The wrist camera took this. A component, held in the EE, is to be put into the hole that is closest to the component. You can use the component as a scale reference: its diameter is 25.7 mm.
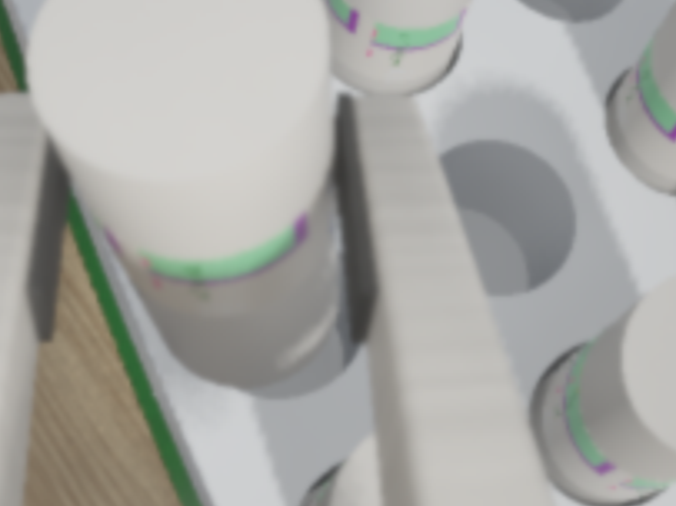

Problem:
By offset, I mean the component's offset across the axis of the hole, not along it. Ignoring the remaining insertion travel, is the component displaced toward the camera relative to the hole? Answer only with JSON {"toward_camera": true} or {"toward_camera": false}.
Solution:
{"toward_camera": true}
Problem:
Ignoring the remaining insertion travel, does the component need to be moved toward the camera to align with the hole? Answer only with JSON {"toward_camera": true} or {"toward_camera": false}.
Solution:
{"toward_camera": false}
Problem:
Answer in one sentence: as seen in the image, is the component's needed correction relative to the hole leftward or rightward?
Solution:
Its needed correction is rightward.
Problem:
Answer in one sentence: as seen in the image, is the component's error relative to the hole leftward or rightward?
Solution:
Its error is leftward.
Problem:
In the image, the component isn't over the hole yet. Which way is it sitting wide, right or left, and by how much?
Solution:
Left, 4.7 mm
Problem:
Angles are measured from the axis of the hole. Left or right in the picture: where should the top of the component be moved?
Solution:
Right
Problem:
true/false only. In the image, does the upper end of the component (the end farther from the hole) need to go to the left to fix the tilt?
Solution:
false
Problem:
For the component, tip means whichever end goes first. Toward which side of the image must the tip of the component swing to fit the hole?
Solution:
Left
